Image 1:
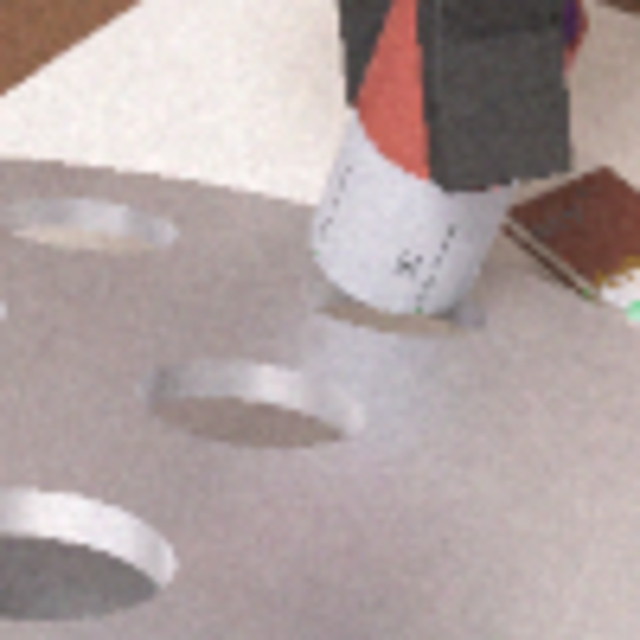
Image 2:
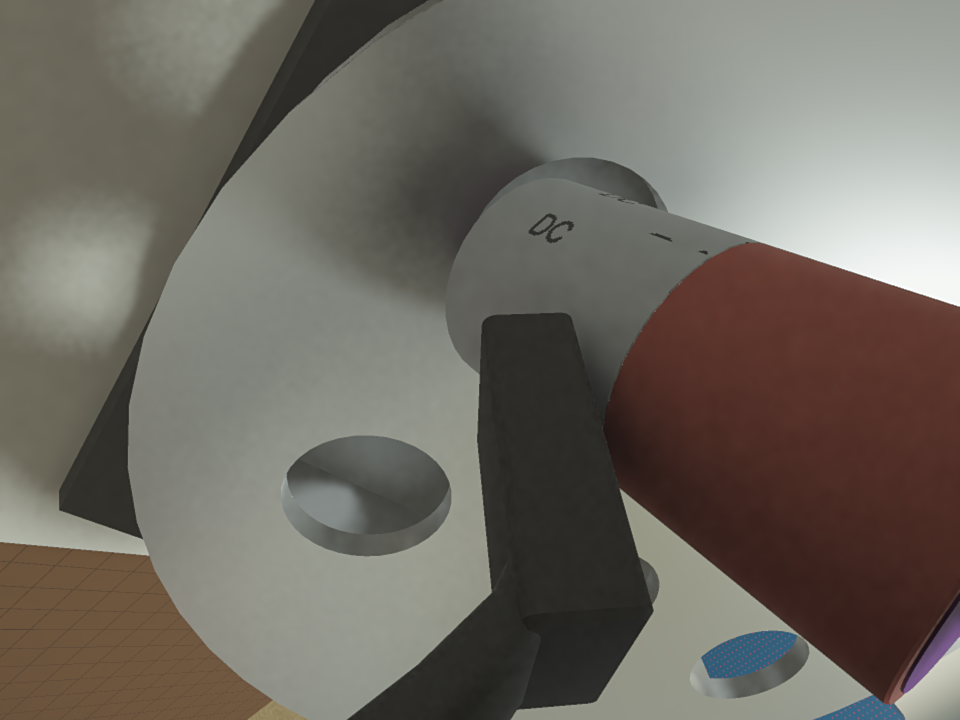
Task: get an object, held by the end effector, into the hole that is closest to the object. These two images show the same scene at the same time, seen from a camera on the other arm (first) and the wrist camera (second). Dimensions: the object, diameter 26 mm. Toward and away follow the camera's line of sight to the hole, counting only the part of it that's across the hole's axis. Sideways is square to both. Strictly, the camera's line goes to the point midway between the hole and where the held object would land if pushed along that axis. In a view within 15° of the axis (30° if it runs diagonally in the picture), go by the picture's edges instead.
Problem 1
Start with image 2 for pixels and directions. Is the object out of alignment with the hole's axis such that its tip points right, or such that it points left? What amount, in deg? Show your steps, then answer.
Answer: Tip at [533, 284]
30 mm back along its center line: [743, 399]
If it were straight, that would be at [592, 440]
The difference has a component of 159.4 px right
At about 12.11 px/mm, that's 159.4 / 12.11 = 13.2 mm
Its rear end leans asin(13.2 / 30) = 26° that way, so its tip points left
Answer: left, 26°

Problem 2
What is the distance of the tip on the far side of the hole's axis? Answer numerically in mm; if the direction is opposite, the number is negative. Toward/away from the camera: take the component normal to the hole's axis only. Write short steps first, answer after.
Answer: Image 2: tip at [533, 284], hole at [570, 265]
Image 1: tip at [391, 252], hole at [394, 303]
Let g be the gap along the axis, d the offset away from image 2's camera, and s the offset to the right in image 2
s ≈ -5.3 mm
In image 2 it looks -0.2 mm out along the axis: 0.45 g + 0.89 d + 0.06 s = -0.2
In image 1 it looks 7.6 mm out along the axis: 0.95 g - 0.21 d - 0.21 s = 7.6
Solving: g = 6.2 mm, d = -3.0 mm
Answer: -3.0
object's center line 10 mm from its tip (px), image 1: [411, 205]
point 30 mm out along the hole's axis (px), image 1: [425, 107]
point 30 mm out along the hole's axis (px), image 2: [640, 396]
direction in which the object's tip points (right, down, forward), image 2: [-0.55, -0.43, 0.71]
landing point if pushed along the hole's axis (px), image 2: [525, 264]
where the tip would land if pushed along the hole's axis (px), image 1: [385, 290]

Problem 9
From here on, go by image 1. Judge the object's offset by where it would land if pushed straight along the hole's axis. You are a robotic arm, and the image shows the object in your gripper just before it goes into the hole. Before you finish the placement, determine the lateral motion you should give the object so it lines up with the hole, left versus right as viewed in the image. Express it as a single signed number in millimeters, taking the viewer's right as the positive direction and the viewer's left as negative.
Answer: +1.6 mm

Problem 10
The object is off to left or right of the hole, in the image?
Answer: Left
